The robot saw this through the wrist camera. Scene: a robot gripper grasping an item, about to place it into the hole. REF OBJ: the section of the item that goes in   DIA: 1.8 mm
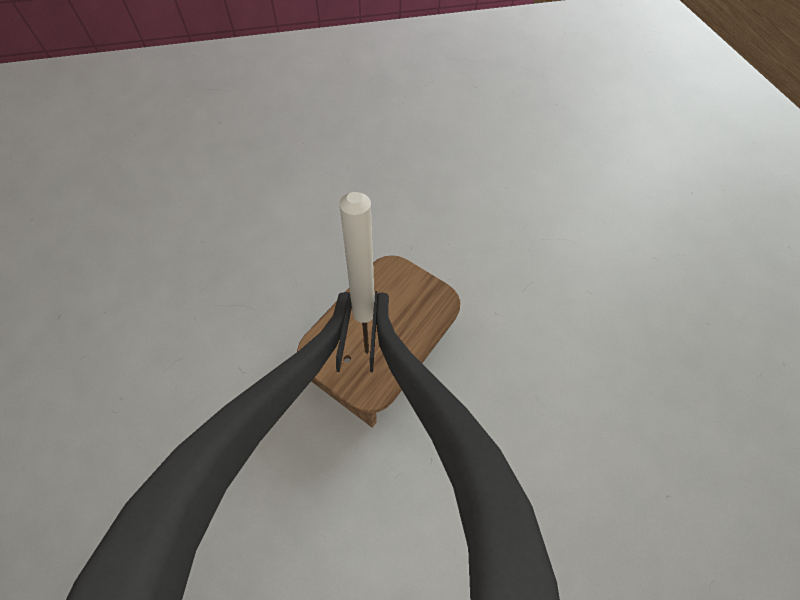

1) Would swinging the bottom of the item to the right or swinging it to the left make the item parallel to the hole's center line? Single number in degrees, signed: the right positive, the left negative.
0
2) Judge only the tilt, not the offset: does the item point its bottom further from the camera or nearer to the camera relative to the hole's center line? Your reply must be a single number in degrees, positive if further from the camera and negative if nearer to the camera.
-2
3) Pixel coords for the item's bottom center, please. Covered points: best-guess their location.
(367,354)
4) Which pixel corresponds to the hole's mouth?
(347,358)
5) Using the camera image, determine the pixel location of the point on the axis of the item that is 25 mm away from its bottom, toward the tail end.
(364,322)
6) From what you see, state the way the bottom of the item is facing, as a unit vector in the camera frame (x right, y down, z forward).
[-0.03, 0.54, 0.84]
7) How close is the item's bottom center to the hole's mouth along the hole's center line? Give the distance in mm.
2.8 mm
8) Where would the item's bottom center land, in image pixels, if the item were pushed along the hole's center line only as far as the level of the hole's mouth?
(367,356)
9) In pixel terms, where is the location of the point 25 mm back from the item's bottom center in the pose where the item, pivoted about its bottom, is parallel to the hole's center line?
(364,325)
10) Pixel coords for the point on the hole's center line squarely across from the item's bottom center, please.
(346,356)
